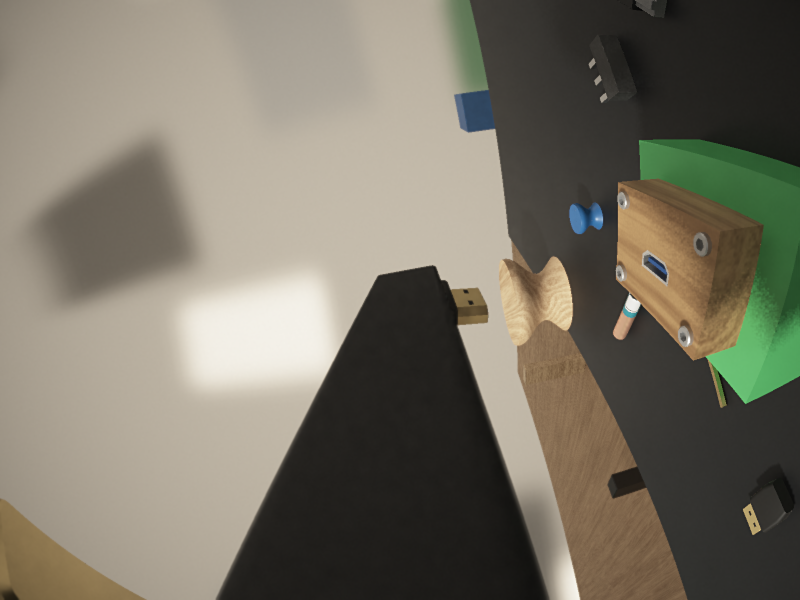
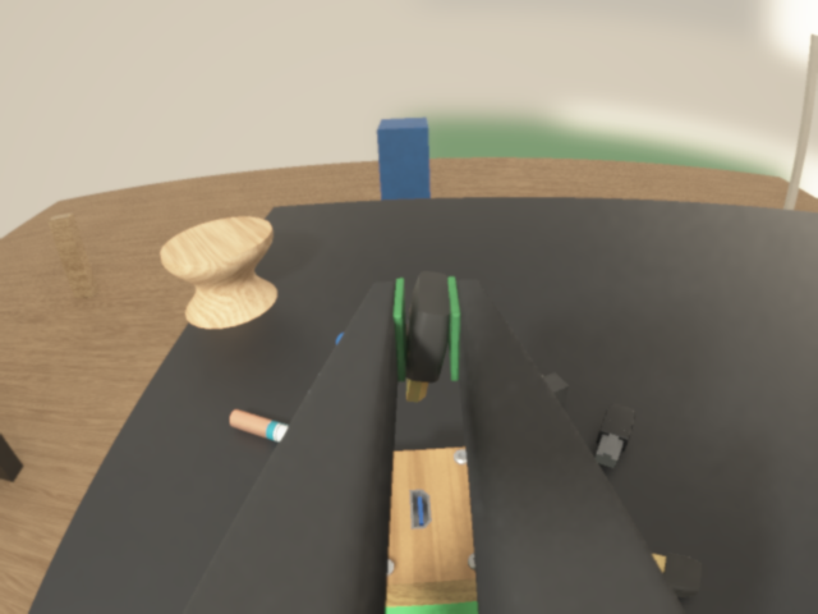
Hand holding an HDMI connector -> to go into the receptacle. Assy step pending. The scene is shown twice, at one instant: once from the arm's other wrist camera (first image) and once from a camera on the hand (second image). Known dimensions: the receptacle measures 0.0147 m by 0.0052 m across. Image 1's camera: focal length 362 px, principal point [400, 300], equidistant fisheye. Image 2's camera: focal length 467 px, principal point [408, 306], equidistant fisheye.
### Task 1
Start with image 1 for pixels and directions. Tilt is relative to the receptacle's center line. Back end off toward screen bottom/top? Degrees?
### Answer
Toward screen top, 6°
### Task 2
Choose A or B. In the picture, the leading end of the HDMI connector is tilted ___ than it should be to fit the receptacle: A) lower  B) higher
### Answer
A
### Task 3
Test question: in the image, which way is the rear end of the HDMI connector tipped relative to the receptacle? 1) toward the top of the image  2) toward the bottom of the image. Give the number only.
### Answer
1
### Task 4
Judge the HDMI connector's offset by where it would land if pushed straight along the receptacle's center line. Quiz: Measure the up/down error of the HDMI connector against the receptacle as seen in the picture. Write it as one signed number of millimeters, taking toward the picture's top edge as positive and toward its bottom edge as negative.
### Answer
-1.5 mm
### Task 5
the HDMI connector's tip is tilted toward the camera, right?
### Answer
no
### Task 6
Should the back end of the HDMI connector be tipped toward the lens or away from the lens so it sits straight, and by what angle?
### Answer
Away from the lens, 10°
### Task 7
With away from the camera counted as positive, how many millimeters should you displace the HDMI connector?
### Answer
3.2 mm
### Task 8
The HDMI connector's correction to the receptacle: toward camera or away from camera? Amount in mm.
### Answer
Away from camera, 3.2 mm.
